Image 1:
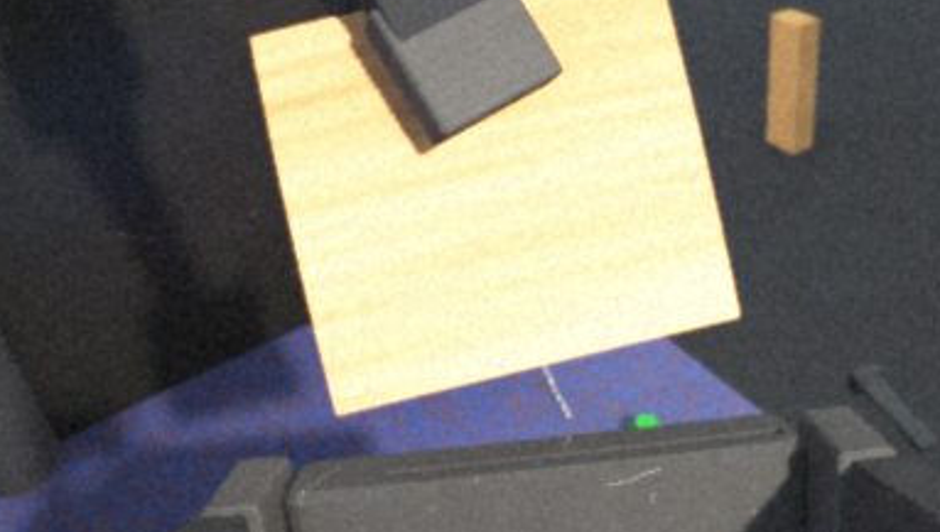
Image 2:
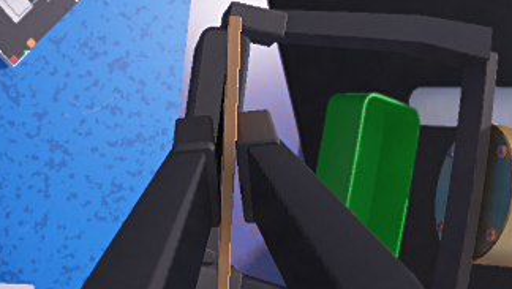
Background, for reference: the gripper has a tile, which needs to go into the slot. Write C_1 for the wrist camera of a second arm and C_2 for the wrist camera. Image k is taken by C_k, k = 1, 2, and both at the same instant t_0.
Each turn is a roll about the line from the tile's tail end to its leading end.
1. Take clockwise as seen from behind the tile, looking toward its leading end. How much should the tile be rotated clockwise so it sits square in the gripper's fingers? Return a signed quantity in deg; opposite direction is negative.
-8

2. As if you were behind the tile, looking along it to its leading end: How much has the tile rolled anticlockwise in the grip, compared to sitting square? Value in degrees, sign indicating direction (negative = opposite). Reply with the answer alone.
-8

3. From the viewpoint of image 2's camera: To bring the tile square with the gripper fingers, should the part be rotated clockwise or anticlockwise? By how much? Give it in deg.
anticlockwise, 8 degrees
